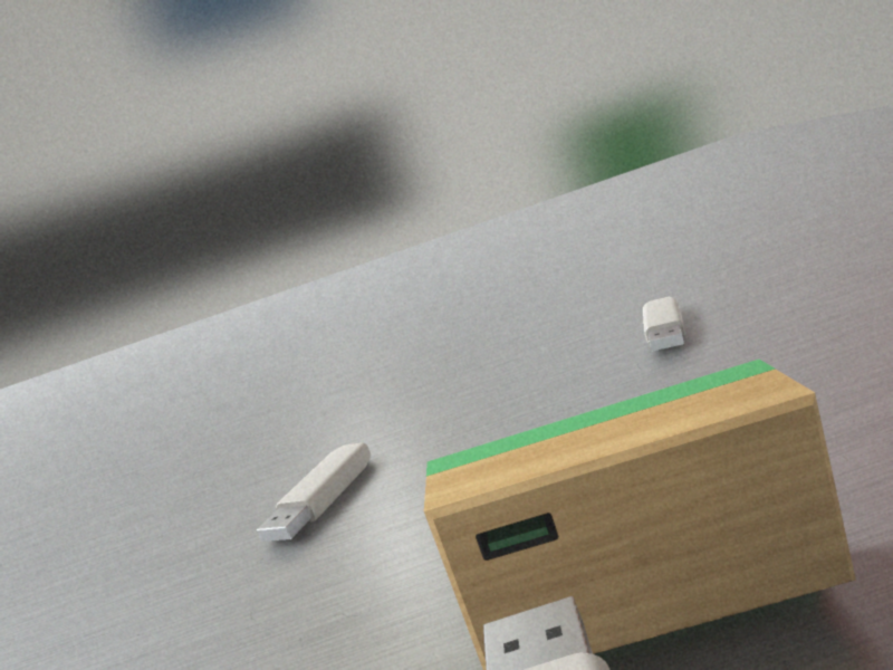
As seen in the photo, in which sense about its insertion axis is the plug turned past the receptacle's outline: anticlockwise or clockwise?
anticlockwise
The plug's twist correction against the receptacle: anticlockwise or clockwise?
The twist correction is clockwise.
